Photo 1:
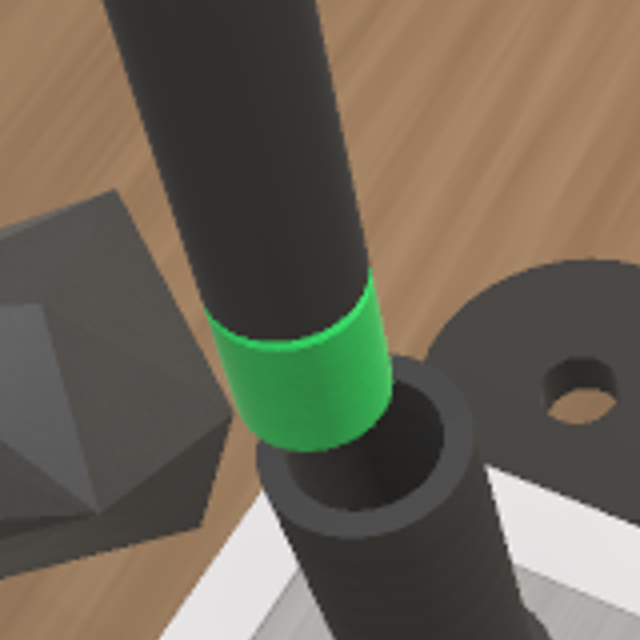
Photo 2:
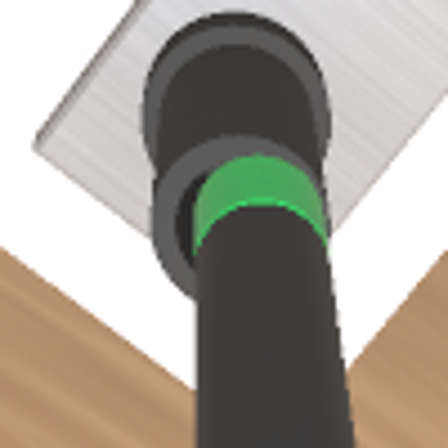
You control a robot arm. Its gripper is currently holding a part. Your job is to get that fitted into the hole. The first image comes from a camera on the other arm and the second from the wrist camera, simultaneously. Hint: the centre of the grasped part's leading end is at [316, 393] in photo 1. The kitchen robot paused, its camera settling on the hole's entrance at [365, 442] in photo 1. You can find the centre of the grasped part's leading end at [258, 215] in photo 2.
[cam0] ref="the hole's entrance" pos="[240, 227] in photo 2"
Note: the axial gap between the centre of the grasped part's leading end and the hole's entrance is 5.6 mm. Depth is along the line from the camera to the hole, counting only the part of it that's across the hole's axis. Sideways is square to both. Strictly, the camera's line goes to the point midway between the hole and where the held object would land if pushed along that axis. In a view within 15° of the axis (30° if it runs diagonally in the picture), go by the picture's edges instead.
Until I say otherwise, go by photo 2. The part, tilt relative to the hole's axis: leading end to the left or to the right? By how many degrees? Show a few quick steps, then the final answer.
Leading end at [258, 215]
30 mm back along its center line: [267, 332]
If it were straight, that would be at [265, 309]
The difference has a component of 1.2 px to the right
At about 11.95 px/mm, that's 1.2 / 11.95 = 0.1 mm
Its back end leans asin(0.1 / 30) = 0° that way
So: 0°

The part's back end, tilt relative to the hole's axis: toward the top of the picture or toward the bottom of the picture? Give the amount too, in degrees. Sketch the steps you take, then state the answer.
Leading end at [258, 215]
30 mm back along its center line: [267, 332]
If it were straight, that would be at [265, 309]
The difference has a component of 23.2 px toward the bottom of the picture
At about 11.65 px/mm, that's 23.2 / 11.65 = 2.0 mm
Its back end leans asin(2.0 / 30) = 4° that way, so its leading end points toward the top of the picture
So: Down, 4°

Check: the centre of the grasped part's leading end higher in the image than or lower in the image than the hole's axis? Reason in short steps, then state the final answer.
Leading end at [258, 215], hole at [240, 227]
Gap along the axis ≈ 5.6 mm
Pushed straight in, it lands at [257, 200]
Its miss has a component of 25.8 px toward the top of the picture
Scale that way ≈ 10.29 px/mm
Offset = 25.8 / 10.29 = 2.5 mm
So: Higher
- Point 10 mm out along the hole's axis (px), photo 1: [338, 370]
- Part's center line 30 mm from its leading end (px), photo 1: [244, 123]
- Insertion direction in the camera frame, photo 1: [0.06, 0.52, 0.85]
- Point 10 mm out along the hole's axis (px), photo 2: [242, 255]
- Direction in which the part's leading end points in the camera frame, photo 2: [-0.07, -0.54, 0.84]
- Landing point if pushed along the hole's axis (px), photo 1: [331, 432]

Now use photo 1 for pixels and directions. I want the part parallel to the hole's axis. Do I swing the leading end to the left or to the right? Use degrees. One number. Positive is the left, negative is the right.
-4

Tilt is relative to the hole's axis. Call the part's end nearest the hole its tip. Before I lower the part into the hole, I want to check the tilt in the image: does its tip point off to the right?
No
